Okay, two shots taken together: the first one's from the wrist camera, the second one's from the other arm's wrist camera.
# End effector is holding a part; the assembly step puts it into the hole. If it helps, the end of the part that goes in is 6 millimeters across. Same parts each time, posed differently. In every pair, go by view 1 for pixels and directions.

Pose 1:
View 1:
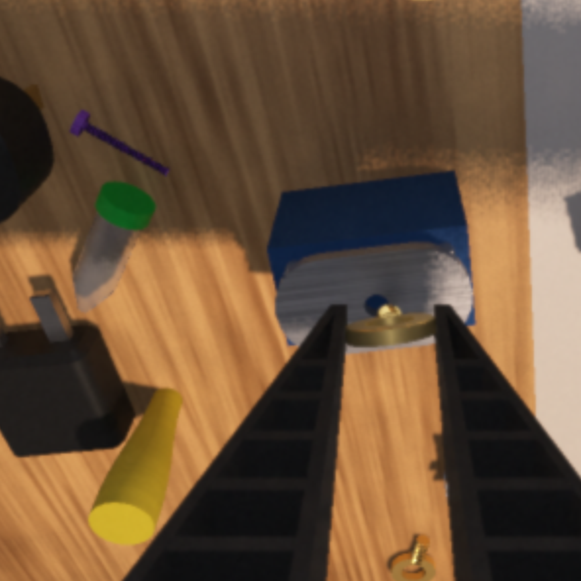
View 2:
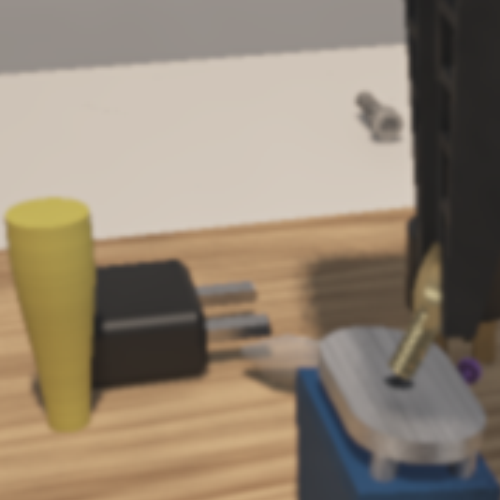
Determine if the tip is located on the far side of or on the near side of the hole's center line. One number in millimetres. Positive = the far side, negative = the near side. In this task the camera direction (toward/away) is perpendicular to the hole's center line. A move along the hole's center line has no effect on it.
0.7
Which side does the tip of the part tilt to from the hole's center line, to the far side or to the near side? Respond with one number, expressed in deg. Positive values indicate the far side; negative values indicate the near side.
19
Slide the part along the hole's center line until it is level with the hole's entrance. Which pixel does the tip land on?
(389, 308)

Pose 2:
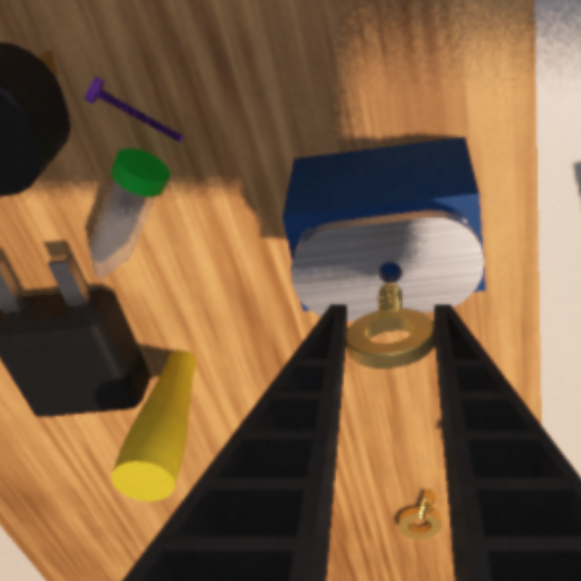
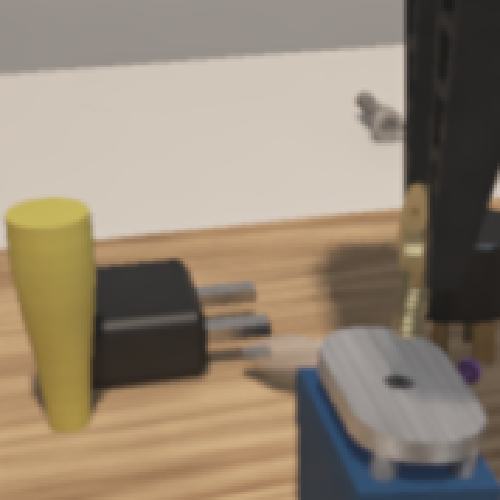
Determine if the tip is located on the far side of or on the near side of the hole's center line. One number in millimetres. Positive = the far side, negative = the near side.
0.0
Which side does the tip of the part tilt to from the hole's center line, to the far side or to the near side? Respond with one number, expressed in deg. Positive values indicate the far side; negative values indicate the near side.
0
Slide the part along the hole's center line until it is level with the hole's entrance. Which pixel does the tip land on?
(390, 272)

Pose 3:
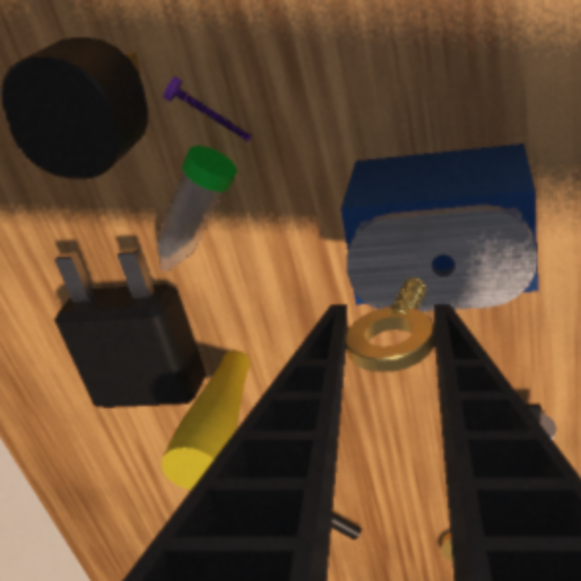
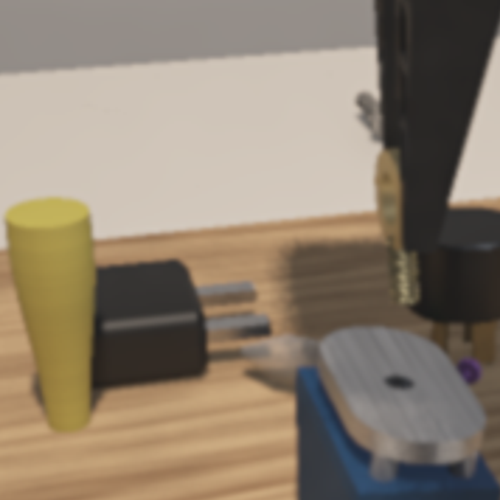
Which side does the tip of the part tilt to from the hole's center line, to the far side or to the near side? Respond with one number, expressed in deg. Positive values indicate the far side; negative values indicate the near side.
-11
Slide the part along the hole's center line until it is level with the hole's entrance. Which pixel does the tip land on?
(418, 264)

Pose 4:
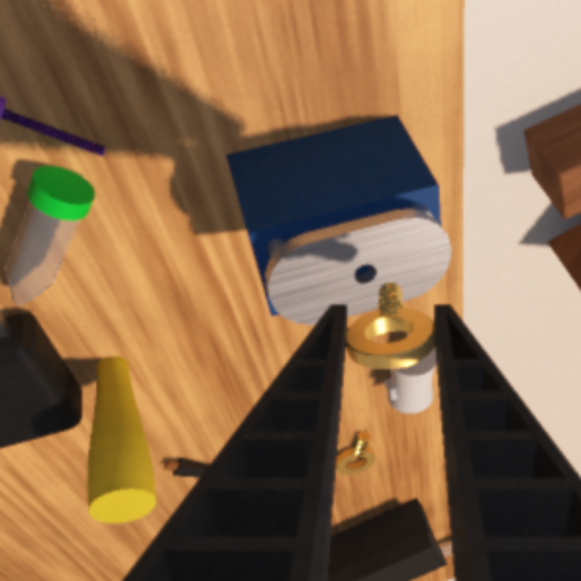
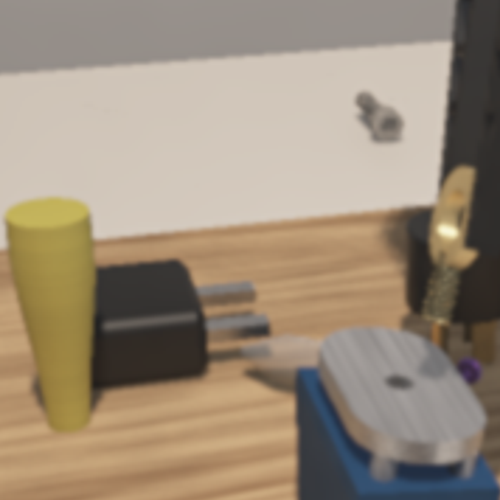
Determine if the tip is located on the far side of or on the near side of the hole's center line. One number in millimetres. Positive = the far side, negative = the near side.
-3.5
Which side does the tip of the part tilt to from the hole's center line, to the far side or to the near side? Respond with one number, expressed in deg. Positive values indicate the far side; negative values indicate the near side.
15
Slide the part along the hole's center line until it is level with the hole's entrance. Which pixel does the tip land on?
(373, 258)

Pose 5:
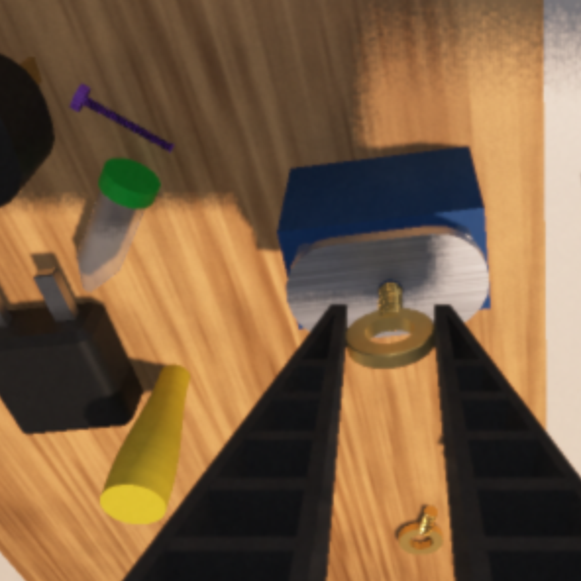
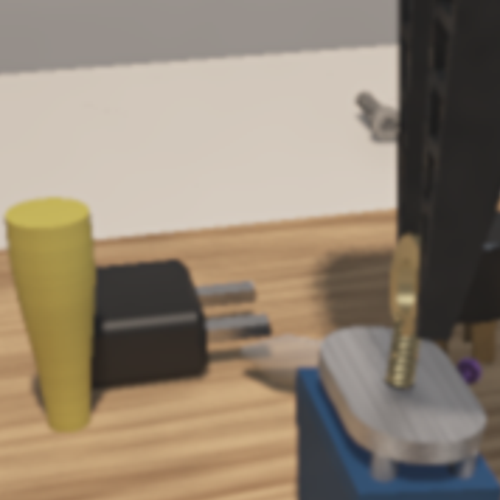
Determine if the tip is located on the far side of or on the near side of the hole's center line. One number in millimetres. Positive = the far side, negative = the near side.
0.0
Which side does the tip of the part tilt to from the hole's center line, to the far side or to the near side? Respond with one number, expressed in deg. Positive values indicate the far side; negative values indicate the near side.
0
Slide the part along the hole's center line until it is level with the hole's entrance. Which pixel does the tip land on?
(390, 291)
